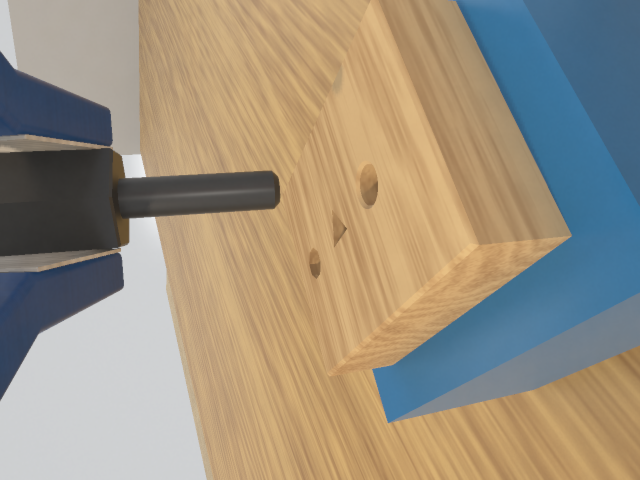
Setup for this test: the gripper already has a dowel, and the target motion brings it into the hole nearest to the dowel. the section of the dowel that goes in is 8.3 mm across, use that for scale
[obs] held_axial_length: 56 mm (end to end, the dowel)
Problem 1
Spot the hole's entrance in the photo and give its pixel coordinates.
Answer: [366, 184]
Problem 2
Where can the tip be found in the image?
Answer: [278, 189]
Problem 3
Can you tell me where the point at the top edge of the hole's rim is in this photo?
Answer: [365, 163]
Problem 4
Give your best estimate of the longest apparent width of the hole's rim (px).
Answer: 42 px
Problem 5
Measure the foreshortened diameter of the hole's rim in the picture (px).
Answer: 19 px
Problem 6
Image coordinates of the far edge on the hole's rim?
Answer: [357, 185]
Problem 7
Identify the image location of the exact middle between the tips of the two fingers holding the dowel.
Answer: [66, 202]
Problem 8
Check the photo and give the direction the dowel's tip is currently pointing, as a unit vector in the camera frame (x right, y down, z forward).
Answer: [0.98, -0.08, 0.18]
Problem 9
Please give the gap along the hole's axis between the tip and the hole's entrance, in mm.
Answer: 23 mm
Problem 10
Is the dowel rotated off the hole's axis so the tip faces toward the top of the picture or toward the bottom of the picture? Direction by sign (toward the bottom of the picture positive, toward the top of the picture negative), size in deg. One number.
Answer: -1
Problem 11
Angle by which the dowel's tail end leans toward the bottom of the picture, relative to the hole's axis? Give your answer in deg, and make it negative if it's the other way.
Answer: 1
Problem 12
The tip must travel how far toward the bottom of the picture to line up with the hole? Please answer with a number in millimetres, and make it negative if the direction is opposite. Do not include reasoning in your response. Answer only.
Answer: 0
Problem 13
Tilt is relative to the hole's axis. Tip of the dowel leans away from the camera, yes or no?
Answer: No
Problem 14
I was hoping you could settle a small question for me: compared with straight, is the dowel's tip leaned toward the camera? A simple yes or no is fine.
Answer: Yes
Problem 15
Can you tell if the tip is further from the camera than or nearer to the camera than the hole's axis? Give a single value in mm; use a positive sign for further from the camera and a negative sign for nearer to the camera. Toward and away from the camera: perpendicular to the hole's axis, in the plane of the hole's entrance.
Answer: -3
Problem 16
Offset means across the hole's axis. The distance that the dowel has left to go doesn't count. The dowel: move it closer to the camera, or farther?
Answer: Farther
